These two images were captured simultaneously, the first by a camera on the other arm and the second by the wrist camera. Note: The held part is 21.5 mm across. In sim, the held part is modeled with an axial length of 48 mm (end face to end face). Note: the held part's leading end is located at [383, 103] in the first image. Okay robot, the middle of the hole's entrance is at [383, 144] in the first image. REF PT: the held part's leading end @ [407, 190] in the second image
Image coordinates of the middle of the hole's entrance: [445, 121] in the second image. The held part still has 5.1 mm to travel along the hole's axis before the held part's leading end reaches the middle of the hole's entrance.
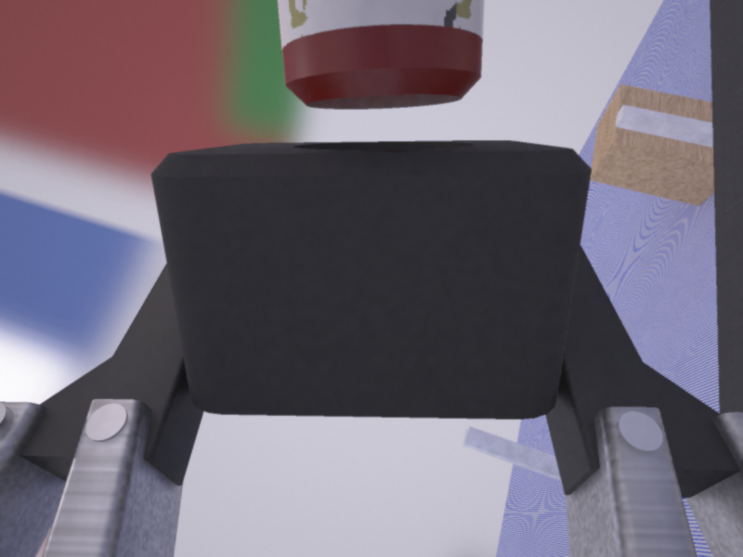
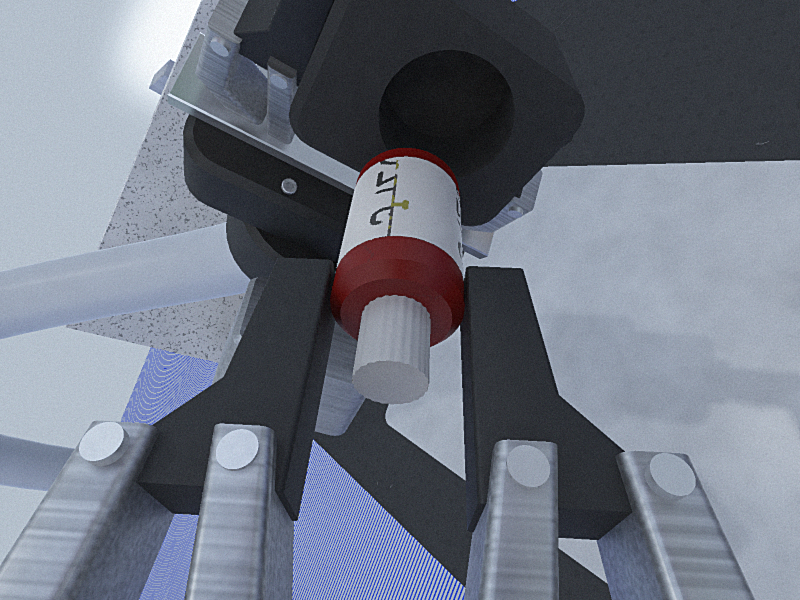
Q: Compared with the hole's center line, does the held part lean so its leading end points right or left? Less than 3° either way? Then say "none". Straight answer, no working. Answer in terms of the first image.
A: none

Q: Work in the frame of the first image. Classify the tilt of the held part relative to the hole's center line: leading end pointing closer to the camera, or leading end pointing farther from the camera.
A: Closer

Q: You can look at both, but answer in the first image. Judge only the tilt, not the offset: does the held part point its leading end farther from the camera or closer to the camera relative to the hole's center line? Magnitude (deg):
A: 2° closer

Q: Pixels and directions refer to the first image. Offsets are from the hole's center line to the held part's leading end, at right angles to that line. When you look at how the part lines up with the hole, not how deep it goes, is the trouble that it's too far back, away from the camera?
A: No

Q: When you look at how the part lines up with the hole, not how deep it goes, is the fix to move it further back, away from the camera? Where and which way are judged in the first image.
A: Yes

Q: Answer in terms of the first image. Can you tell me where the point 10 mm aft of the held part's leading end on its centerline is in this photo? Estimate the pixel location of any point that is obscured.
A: [380, 2]

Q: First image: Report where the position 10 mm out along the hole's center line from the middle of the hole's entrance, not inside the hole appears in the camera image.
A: [382, 71]

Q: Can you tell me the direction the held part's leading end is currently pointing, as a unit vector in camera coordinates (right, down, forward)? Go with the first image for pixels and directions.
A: [0.04, 0.95, 0.30]

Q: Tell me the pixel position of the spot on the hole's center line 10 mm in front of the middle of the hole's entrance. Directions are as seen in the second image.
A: [446, 148]

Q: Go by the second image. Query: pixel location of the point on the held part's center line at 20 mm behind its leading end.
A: [402, 252]

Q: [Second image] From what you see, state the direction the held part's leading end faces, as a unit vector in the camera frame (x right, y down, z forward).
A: [0.06, -0.72, 0.69]

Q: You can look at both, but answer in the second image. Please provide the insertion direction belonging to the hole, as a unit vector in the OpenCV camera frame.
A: [0.06, -0.75, 0.66]

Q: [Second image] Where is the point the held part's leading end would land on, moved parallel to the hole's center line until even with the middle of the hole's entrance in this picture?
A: [408, 176]

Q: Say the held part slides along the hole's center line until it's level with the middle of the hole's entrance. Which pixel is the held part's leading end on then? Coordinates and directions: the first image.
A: [383, 150]

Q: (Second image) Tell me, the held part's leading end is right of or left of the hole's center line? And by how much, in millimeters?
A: 7 mm left

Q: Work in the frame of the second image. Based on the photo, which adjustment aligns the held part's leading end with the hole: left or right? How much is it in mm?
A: 7 mm right

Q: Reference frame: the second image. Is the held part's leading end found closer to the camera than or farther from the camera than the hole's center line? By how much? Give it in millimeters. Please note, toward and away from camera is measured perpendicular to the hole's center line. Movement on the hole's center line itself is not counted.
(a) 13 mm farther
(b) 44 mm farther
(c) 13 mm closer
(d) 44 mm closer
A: a

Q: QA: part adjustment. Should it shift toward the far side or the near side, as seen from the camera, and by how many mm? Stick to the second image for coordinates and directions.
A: Near side, 13 mm
